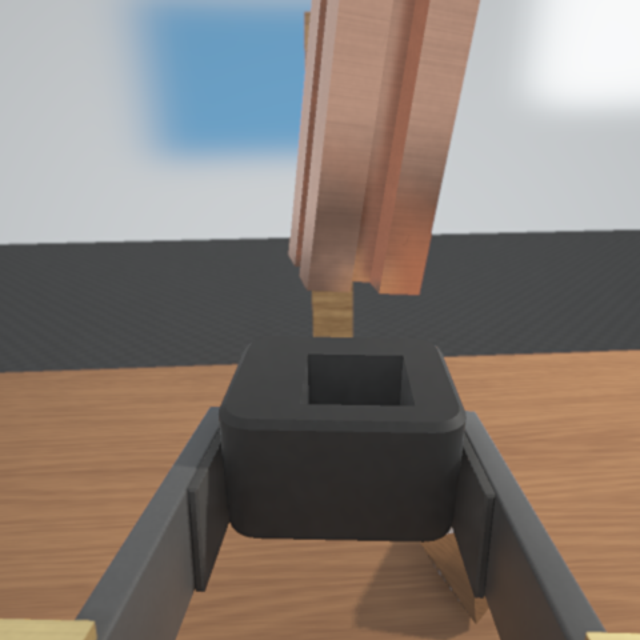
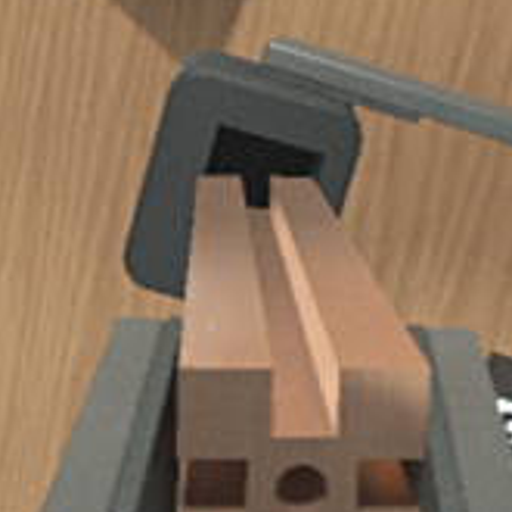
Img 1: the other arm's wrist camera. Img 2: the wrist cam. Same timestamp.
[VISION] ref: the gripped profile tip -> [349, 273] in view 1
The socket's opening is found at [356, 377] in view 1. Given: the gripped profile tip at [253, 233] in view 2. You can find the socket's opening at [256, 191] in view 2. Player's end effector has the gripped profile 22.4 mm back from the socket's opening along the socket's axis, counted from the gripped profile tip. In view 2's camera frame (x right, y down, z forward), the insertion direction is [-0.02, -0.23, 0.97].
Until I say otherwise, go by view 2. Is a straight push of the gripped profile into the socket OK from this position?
Not yet. Tilt the gripped profile's tail end 3° to the left and 6° toward the bottom of the picture, pivoting on its tip. Twist it 15° clockwise, as seen from its tail end. Shift the gripped profile 1.9 mm toward the top of the picture. Then slide it straight in.

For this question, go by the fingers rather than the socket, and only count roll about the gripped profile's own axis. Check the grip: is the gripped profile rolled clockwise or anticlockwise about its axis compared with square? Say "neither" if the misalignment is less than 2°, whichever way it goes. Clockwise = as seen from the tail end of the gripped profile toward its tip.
neither
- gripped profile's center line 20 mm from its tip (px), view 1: [365, 162]
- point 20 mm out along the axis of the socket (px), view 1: [358, 284]
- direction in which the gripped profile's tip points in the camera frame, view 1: [-0.13, 0.90, 0.42]
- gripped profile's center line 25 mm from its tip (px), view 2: [259, 262]
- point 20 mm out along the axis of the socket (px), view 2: [254, 219]
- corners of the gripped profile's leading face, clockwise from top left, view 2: [198, 175], [311, 177], [308, 289], [196, 288]
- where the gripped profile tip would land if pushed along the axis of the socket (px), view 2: [256, 200]
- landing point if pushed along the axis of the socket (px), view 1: [347, 378]
